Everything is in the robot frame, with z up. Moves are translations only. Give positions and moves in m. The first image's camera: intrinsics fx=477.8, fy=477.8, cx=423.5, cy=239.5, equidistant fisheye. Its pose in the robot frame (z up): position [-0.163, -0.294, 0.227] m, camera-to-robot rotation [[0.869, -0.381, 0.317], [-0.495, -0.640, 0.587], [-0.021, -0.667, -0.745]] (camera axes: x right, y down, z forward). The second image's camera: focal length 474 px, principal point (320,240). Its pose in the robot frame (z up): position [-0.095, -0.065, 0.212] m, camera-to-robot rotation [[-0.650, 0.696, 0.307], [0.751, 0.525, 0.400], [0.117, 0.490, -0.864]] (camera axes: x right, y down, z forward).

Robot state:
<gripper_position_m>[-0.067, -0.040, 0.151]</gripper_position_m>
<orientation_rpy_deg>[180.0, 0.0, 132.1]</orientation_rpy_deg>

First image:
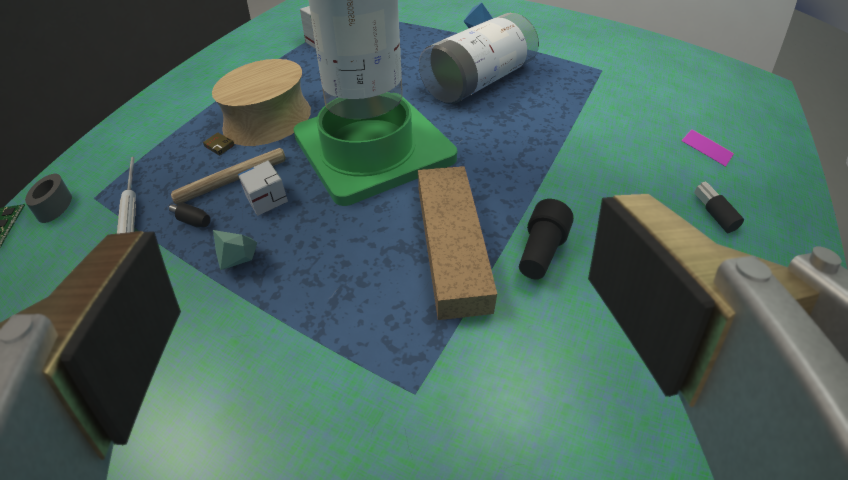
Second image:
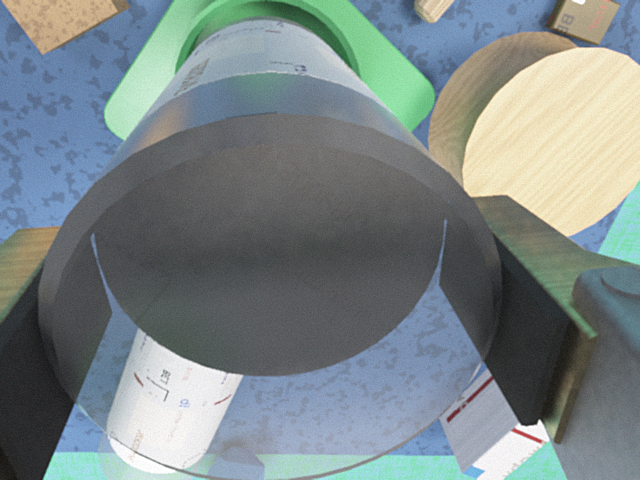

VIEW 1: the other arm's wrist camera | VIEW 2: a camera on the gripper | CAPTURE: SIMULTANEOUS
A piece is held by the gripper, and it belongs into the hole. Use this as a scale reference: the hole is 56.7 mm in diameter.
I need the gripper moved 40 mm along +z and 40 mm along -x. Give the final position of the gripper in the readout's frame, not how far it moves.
[-0.107, -0.040, 0.191]
